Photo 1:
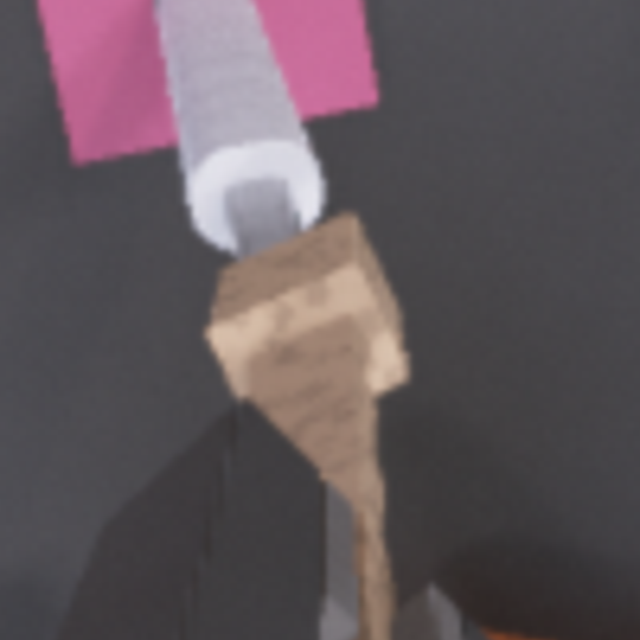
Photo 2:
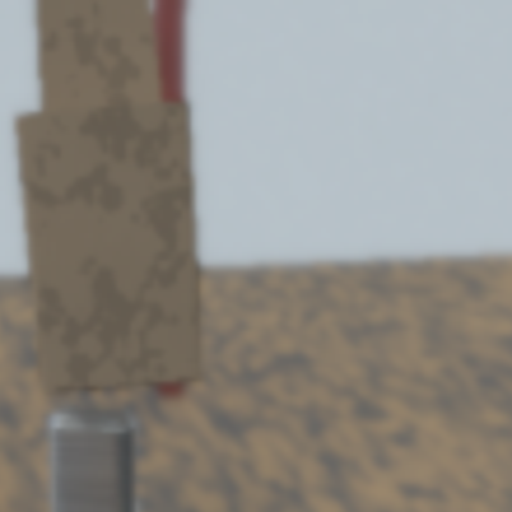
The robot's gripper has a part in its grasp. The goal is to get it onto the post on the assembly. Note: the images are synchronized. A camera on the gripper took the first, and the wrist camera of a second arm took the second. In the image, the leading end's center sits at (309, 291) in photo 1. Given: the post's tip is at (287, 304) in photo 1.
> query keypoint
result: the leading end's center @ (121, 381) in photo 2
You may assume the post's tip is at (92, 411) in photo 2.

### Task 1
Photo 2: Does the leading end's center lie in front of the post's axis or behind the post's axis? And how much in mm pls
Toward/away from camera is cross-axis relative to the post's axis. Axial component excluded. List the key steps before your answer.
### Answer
Photo 2: leading end at (121, 381), post at (92, 411)
Photo 1: leading end at (309, 291), post at (287, 304)
Let g be the gap along the axis, d the offset away from photo 2's camera, and s the offset to the right in photo 2
s ≈ 2.5 mm
In photo 2 it looks 2.5 mm out along the axis: 0.96 g + 0.28 d = 2.5
In photo 1 it looks -0.6 mm out along the axis: 0.38 g - 0.91 d - 0.13 s = -0.6
Solving: g = 2.2 mm, d = 1.2 mm
Final answer: 1.2 mm behind
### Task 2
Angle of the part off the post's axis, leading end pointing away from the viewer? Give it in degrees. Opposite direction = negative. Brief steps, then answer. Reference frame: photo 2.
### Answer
If it were straight, the part would be seen about 75° from end-on
It's seen about 84° from end-on
Its tail end leans 84 - 75 = 9° away from the viewer, so its leading end points toward the viewer
Final answer: -9
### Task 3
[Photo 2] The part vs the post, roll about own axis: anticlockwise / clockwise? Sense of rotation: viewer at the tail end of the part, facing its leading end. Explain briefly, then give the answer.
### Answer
Across its leading end, its midline runs from (40, 387) to (201, 374)
Matched to the post, that would run from (43, 384) to (200, 377)
So it's rolled about 14° anticlockwise
Final answer: anticlockwise
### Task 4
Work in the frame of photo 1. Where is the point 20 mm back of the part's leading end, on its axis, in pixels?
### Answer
(308, 350)
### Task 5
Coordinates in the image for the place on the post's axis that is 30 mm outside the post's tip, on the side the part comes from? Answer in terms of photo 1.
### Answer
(326, 441)
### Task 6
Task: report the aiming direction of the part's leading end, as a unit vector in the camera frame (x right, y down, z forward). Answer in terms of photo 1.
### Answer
[0.00, -0.20, 0.98]
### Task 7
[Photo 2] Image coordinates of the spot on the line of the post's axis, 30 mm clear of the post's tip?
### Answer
(83, 15)
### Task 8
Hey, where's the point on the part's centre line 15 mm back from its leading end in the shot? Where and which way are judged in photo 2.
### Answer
(106, 190)
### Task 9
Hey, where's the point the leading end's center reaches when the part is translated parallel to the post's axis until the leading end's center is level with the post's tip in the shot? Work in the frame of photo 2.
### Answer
(121, 407)
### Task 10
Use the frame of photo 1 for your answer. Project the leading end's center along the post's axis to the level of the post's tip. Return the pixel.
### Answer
(306, 282)
